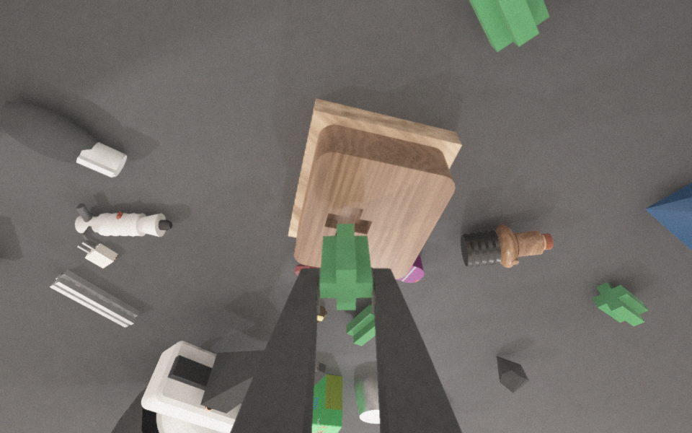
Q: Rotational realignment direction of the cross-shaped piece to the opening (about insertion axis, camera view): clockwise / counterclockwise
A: clockwise
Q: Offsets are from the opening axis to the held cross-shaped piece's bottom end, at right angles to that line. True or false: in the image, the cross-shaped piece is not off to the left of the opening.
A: False
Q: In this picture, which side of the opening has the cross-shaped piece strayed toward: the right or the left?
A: It has strayed toward the left.
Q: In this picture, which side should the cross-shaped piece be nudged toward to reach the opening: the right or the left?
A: It should be nudged toward the right.
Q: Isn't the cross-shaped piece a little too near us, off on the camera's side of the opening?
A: No
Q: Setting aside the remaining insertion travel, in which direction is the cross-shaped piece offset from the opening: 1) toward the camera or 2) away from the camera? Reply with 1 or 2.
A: 2
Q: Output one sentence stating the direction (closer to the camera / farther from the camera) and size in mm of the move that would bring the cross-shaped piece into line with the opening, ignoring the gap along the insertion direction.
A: Move it 1 mm closer to the camera.
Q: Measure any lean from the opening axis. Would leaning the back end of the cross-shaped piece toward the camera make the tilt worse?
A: Yes
